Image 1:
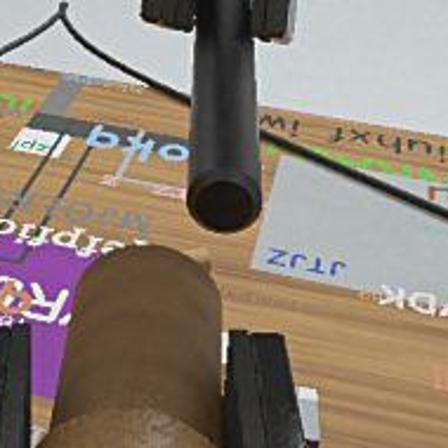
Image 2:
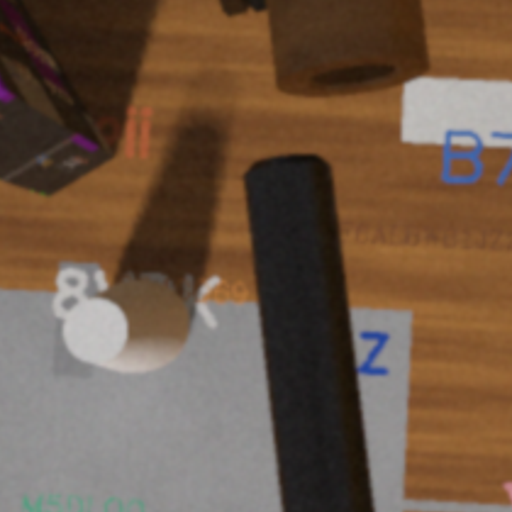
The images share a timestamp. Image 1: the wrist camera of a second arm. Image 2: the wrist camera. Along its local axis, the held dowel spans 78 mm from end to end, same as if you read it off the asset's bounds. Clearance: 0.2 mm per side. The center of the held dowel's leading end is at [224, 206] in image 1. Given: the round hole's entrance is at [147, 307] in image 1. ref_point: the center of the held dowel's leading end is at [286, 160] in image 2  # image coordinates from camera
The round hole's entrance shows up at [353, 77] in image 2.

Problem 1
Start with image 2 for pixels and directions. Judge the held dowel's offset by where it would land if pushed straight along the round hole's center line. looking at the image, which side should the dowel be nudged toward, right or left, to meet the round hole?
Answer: right
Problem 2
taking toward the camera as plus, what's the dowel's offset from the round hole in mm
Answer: +7.1 mm
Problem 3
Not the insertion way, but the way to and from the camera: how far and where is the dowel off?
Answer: 7.1 mm too close to the camera
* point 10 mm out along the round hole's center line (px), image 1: [152, 248]
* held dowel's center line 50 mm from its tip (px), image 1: [223, 14]
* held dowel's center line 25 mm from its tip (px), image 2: [319, 434]
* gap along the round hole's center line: 8.6 mm
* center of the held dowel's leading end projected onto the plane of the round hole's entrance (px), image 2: [275, 69]
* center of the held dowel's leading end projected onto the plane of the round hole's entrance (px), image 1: [224, 254]
